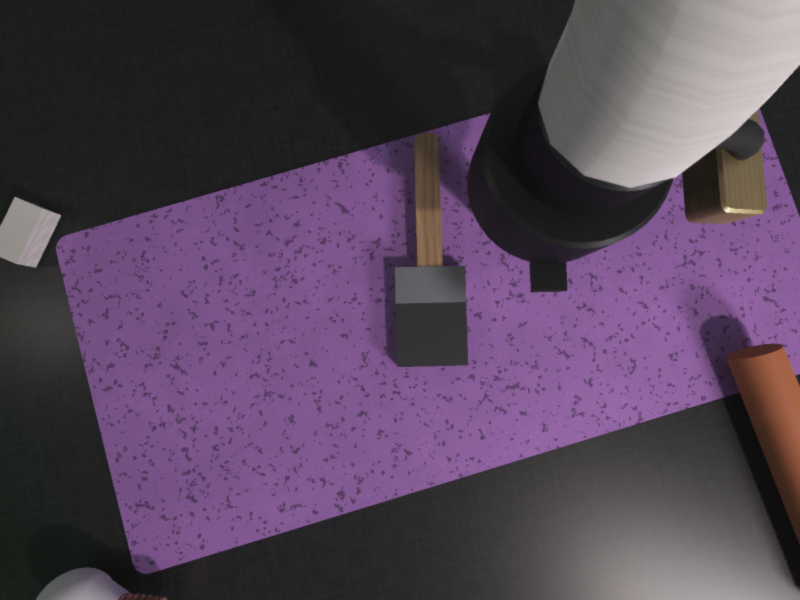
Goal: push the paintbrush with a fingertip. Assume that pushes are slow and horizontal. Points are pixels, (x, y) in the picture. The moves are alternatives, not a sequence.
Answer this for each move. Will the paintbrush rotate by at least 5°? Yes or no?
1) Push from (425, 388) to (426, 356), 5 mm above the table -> No
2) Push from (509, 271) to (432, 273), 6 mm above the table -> No
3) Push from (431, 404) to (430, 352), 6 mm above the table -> No
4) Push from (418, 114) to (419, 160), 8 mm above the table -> No
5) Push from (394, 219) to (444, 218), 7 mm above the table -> Yes
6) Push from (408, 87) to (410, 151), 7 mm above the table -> No
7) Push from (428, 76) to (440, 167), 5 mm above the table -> No
